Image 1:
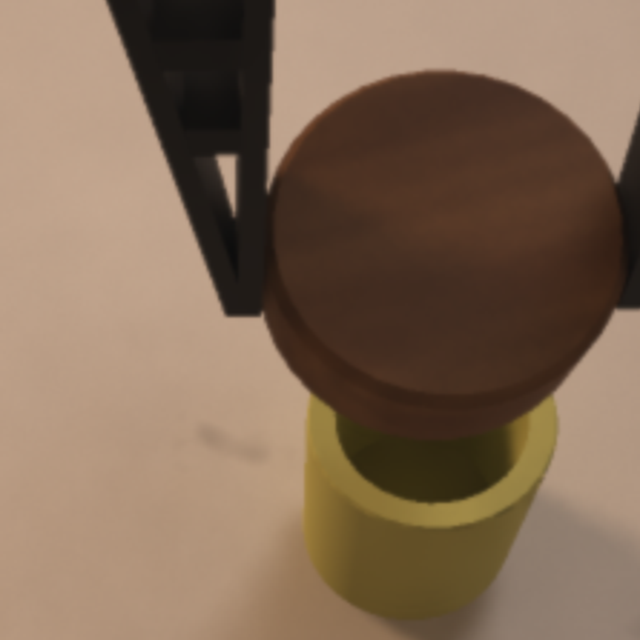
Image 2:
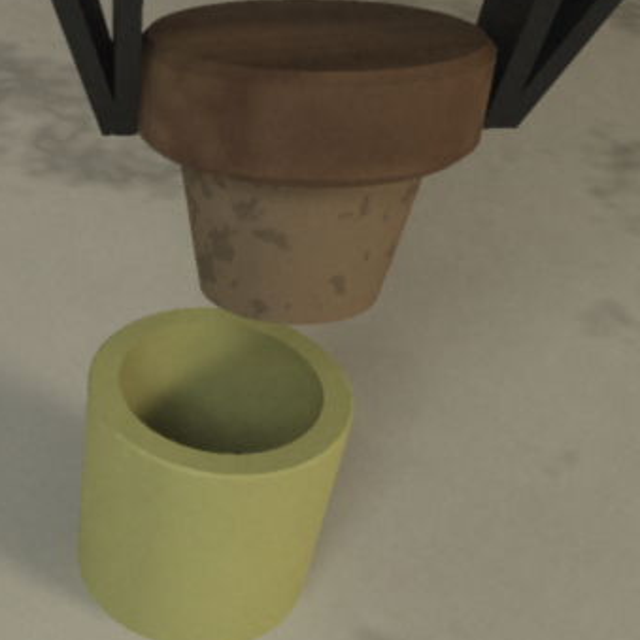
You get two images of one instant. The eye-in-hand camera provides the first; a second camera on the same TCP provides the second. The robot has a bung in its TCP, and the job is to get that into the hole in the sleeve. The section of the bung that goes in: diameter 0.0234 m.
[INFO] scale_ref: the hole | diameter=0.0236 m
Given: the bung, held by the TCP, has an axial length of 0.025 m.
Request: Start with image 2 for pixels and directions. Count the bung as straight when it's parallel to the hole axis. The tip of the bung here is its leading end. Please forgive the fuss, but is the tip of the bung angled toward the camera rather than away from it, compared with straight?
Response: Yes
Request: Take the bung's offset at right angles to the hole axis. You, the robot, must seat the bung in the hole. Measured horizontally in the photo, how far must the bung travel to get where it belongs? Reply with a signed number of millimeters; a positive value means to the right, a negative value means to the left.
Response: -5.2 mm
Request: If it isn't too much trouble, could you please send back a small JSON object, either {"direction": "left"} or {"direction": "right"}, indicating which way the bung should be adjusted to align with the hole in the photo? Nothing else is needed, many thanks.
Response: {"direction": "left"}
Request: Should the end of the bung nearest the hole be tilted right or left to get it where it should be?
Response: left
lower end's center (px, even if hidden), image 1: [399, 352]
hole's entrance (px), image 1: [431, 417]
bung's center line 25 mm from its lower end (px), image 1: [446, 232]
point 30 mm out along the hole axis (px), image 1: [470, 254]
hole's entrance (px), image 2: [220, 383]
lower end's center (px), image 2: [288, 285]
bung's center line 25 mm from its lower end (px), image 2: [312, 35]
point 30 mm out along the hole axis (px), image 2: [263, 141]
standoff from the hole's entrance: 13.9 mm
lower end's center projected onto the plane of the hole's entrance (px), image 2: [266, 386]
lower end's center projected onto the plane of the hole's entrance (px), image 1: [388, 418]
